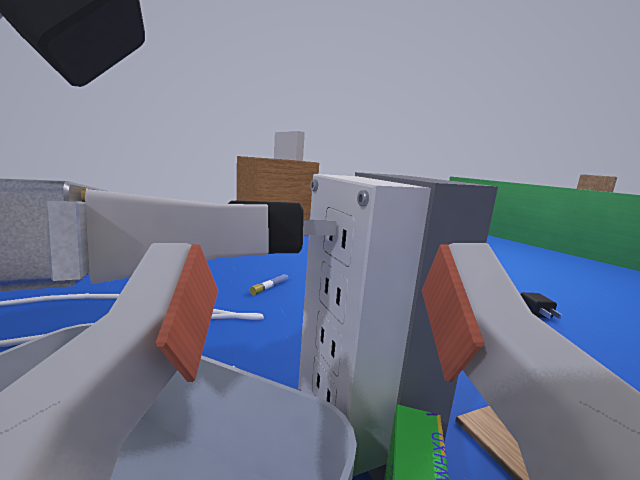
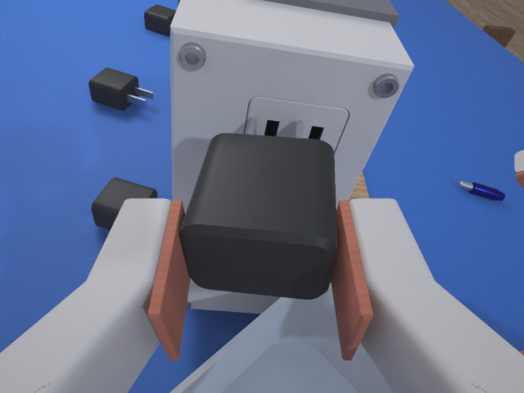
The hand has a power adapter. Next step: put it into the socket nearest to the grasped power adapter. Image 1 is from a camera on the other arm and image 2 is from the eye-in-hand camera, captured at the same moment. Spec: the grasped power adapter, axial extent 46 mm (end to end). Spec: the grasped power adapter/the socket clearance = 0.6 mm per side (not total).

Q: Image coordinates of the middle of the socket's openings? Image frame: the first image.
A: (337, 235)

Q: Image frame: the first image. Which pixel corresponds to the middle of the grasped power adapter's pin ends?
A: (331, 227)

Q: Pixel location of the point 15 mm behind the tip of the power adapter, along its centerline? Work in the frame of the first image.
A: (299, 226)

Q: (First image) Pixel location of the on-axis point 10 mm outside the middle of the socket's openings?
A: (317, 236)

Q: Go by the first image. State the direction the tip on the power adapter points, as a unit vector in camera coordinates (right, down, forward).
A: [0.95, 0.00, 0.30]

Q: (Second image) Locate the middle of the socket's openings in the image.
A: (292, 135)

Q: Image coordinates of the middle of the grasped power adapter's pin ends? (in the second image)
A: (276, 127)

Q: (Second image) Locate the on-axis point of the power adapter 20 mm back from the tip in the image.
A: (269, 176)

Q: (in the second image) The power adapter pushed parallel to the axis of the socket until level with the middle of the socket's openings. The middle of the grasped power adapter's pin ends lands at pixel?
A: (276, 125)

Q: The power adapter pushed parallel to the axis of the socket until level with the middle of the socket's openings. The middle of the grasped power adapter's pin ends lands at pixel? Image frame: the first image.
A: (333, 227)

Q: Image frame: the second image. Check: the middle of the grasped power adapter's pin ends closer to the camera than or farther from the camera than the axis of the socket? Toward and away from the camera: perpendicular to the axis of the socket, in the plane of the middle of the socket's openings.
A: closer

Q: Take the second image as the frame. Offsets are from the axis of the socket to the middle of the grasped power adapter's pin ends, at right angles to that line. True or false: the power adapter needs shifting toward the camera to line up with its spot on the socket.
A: False

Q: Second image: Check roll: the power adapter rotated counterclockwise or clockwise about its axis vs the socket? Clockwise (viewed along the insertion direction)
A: counterclockwise

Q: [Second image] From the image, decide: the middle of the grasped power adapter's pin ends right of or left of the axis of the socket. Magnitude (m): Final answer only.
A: 0.0043 m left

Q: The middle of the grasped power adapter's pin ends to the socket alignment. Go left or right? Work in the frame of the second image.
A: right

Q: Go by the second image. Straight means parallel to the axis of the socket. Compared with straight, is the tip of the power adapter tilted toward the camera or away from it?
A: The tip is tilted 2° away from the camera.

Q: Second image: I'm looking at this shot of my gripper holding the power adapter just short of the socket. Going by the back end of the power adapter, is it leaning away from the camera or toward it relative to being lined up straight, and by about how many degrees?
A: Toward the camera, 2°

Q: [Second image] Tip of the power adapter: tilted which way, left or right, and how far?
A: 6° to the right

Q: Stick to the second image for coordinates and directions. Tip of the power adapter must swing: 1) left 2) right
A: 1
